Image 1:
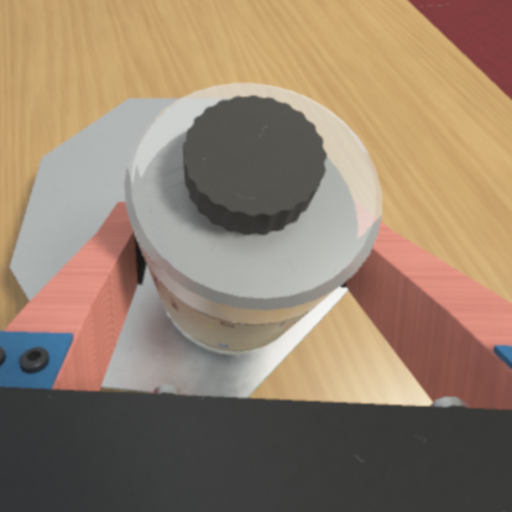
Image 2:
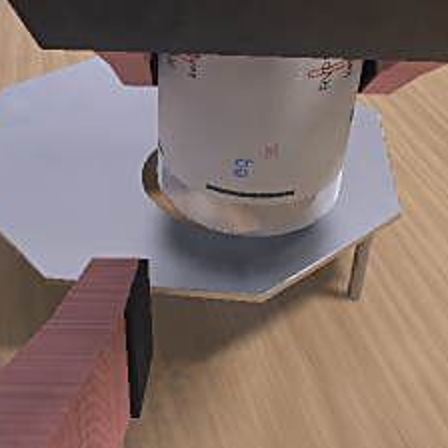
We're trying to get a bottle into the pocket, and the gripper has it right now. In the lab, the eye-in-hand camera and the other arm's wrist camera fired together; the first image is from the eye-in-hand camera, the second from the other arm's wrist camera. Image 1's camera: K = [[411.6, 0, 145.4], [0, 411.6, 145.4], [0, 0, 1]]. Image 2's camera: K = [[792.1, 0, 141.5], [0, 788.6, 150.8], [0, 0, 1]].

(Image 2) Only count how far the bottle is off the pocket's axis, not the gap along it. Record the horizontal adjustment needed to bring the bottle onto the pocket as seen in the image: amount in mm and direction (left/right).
6.5 mm left
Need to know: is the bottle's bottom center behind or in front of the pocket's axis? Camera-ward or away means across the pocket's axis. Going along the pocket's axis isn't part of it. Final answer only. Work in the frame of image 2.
in front
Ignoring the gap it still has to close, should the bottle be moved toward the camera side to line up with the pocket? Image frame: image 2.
No
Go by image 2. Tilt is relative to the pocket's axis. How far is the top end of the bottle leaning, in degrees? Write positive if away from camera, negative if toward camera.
-3°
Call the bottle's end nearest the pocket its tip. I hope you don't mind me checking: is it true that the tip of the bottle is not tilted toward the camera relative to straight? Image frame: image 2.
Yes
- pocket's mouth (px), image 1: [213, 252]
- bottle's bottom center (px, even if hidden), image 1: [227, 277]
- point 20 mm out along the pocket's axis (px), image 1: [213, 236]
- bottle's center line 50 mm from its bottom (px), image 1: [234, 241]
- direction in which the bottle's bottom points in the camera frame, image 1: [0.12, 0.53, 0.84]
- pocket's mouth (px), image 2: [229, 176]
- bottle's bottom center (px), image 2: [247, 178]
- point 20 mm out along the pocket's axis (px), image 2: [232, 130]
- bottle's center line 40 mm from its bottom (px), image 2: [256, 81]
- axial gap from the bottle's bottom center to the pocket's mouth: 10.2 mm
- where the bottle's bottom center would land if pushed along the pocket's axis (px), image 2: [245, 202]
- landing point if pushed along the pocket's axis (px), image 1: [226, 284]
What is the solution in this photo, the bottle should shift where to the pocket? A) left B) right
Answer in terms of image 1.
A
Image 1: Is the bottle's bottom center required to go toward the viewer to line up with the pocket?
no
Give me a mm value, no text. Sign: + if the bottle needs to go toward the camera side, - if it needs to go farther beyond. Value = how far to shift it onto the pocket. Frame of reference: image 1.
-14.7
